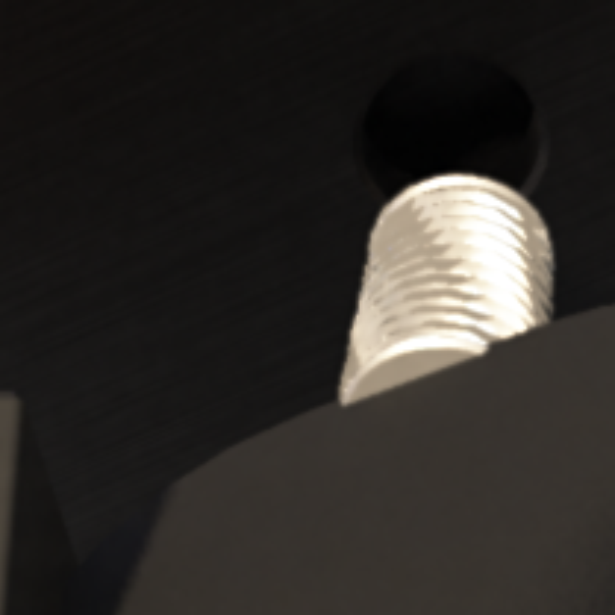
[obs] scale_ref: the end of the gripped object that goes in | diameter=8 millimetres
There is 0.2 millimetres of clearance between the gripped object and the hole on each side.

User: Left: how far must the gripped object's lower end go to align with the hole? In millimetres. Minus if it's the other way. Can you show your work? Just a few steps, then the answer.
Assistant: Tip at [462, 255], hole at [451, 143]
Gap along the axis ≈ 11.1 mm
Pushed straight in, it lands at [451, 146]
Its miss has a component of 0.4 px left
Scale that way ≈ 21.68 px/mm
Offset = 0.4 / 21.68 = 0.0 mm
Answer: 0.0

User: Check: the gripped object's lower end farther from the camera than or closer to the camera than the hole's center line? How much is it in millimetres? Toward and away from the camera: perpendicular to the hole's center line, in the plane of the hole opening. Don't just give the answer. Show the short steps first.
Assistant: Tip at [462, 255], hole at [451, 143]
Gap along the axis ≈ 11.1 mm
Pushed straight in, it lands at [451, 146]
Its miss has a component of 2.8 px farther from the camera
Scale that way ≈ 19.84 px/mm
Offset = 2.8 / 19.84 = 0.1 mm
Answer: farther, 0.1 mm

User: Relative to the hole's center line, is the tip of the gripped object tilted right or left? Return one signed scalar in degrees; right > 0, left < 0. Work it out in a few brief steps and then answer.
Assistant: Tip at [462, 255]
20 mm back along its center line: [430, 514]
If it were straight, that would be at [489, 516]
The difference has a component of 58.0 px left
At about 28.57 px/mm, that's 58.0 / 28.57 = 2.0 mm
Its tail end leans asin(2.0 / 20) = 6° that way, so its tip points right
Answer: 6

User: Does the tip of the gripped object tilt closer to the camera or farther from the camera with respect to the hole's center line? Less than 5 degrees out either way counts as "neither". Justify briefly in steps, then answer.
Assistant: Tip at [462, 255]
20 mm back along its center line: [430, 514]
If it were straight, that would be at [489, 516]
The difference has a component of 6.1 px closer to the camera
At about 23.87 px/mm, that's 6.1 / 23.87 = 0.3 mm
Its tail end leans asin(0.3 / 20) = 1° that way, so its tip points farther from the camera
Answer: neither
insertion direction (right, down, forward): [-0.03, -0.52, 0.86]
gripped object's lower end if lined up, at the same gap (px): [462, 252]
